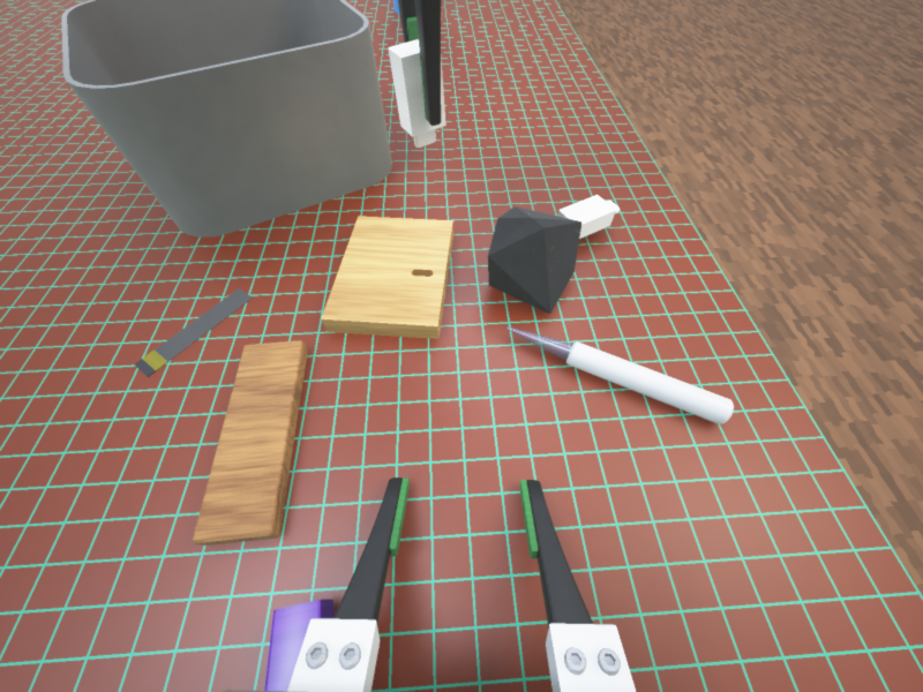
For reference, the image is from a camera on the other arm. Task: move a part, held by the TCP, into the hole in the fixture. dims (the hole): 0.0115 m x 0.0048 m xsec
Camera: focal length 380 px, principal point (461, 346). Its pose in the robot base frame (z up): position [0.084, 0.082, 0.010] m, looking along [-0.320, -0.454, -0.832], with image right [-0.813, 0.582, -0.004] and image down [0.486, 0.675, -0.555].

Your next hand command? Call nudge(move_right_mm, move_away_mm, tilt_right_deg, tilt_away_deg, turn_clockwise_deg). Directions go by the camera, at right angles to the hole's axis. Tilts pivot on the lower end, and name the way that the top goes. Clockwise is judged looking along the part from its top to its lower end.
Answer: nudge(-7.7, -26.6, 2, 0, 36)
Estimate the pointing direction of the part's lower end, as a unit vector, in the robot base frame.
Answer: [-0.03, 0.01, -1.00]
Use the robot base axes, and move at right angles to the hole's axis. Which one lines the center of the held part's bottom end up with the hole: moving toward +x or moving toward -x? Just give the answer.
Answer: +x
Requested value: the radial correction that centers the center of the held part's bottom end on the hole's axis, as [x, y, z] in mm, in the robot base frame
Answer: [19.5, 19.6, 0.0]
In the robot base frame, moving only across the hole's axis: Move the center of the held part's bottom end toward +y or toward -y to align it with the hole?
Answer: +y
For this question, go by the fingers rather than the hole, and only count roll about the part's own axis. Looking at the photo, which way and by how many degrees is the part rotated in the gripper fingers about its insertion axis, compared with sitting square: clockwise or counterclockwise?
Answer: counterclockwise, 10.7°
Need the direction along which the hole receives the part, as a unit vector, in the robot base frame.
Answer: [0.00, 0.00, -1.00]
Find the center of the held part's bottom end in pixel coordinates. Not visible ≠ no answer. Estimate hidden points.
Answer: (425, 143)
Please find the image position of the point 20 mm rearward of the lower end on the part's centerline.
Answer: (419, 93)
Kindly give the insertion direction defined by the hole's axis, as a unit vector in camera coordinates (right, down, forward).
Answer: [0.00, 0.56, 0.83]
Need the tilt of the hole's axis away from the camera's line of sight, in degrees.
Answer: 44.9
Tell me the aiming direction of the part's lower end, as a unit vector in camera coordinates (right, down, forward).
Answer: [0.04, 0.54, 0.84]
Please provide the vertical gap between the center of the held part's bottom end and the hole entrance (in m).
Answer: 0.0521
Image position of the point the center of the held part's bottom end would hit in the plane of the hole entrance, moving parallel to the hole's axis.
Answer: (433, 237)
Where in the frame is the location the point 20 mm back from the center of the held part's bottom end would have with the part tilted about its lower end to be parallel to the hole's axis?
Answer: (421, 92)
